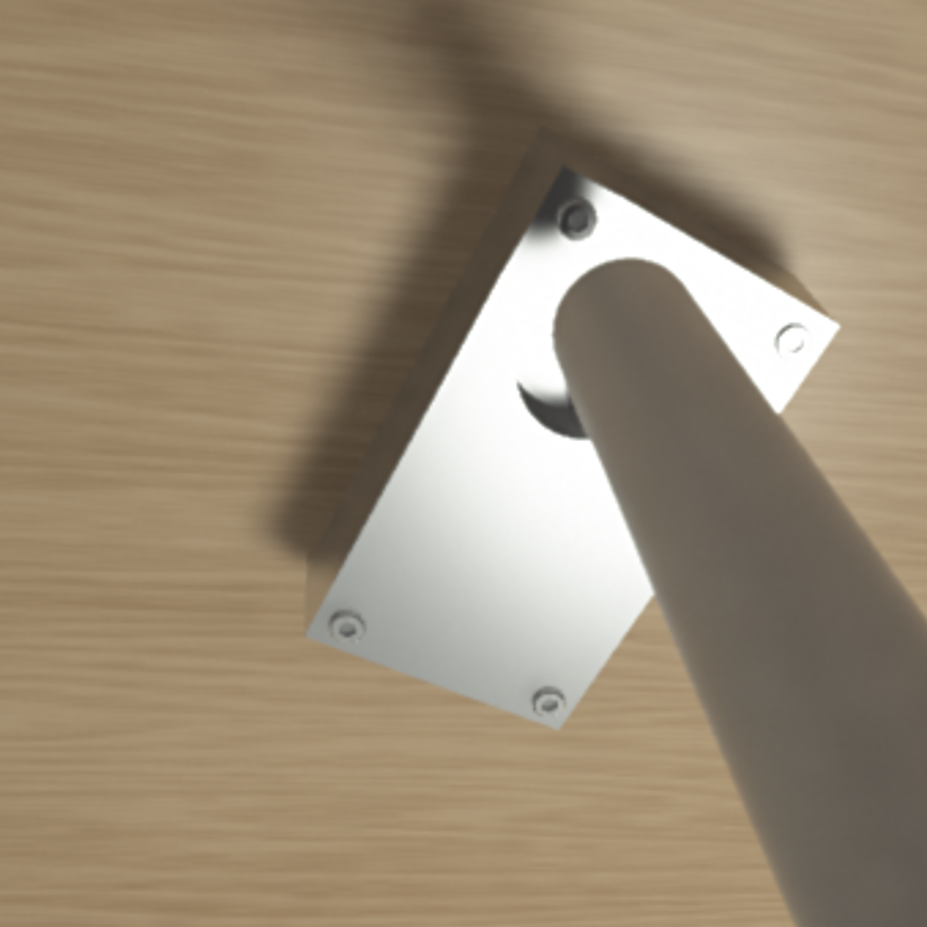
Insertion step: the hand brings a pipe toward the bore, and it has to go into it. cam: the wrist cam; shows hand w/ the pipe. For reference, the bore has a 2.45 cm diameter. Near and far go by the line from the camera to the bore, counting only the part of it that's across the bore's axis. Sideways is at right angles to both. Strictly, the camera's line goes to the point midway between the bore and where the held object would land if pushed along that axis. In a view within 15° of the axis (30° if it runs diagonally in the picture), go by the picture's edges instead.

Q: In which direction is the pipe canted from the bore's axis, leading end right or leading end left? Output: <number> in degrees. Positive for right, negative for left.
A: -1.4

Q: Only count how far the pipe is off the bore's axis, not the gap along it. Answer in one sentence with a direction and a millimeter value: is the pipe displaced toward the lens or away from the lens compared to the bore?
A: It is displaced 15 mm toward the lens.

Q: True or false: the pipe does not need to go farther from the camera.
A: False

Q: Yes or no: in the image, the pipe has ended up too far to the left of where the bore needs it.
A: No

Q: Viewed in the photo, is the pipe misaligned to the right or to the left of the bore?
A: Right
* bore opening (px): (592, 370)
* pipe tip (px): (624, 331)
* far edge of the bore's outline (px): (621, 433)
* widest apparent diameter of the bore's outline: 156 px
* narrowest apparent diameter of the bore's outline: 144 px
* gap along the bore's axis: 26 mm
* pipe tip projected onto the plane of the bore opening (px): (592, 266)
